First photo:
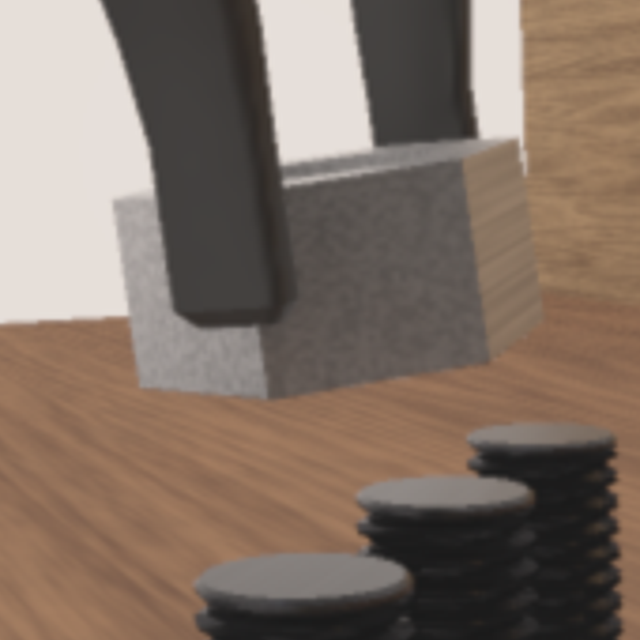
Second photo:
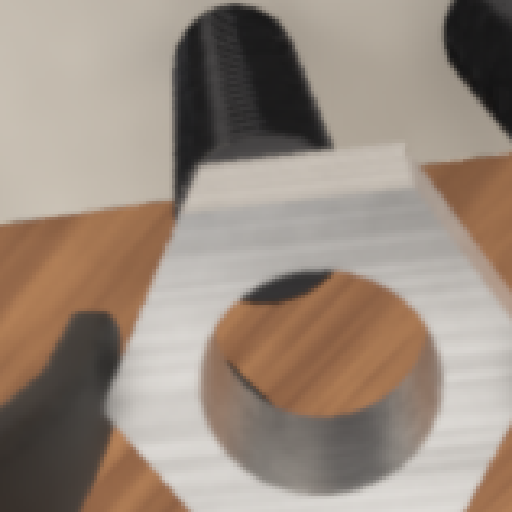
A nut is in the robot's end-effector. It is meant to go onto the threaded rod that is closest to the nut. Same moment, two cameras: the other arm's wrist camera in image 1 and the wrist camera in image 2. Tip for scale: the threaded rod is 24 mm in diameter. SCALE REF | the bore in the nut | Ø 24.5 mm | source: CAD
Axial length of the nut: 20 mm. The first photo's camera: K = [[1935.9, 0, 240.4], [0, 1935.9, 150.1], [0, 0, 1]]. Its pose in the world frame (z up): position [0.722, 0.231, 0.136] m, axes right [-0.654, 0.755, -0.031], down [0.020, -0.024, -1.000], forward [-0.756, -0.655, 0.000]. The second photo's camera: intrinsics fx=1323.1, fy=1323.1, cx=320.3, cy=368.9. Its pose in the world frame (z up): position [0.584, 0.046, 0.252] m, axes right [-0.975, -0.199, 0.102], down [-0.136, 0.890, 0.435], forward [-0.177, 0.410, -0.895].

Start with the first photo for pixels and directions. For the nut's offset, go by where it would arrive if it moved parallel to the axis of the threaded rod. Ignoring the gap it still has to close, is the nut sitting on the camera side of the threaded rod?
No
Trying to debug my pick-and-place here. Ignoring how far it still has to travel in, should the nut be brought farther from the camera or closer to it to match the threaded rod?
Closer
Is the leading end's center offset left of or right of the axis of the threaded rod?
Right
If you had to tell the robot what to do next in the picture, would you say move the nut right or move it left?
I'd say move it left.
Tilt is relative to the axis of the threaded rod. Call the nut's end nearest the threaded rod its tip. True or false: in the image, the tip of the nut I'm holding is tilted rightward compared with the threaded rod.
True
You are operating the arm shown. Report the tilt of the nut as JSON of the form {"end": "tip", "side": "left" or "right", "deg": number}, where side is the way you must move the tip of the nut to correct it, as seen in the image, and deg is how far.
{"end": "tip", "side": "left", "deg": 6.4}
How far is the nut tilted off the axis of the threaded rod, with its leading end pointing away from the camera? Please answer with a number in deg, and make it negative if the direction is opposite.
3.3
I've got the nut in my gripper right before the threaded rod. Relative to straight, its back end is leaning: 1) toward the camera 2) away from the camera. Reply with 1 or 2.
1
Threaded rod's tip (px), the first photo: (302, 574)
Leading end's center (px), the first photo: (344, 355)
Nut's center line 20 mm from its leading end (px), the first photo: (318, 171)
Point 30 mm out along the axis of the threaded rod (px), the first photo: (293, 291)
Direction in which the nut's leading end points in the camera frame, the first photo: [0.14, 0.99, 0.05]
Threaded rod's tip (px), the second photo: (266, 224)
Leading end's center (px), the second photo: (321, 318)
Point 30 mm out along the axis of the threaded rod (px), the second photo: (284, 317)
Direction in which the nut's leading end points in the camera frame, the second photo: [0.00, -0.37, 0.93]
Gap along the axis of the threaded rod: 22.7 mm
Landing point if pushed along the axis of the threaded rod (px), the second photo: (303, 248)
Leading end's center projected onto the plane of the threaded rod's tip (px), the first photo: (351, 567)
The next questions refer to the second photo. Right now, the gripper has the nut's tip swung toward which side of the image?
Right
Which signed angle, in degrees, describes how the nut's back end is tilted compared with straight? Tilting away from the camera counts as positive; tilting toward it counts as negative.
-5.3°
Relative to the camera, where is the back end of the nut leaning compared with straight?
Toward the camera
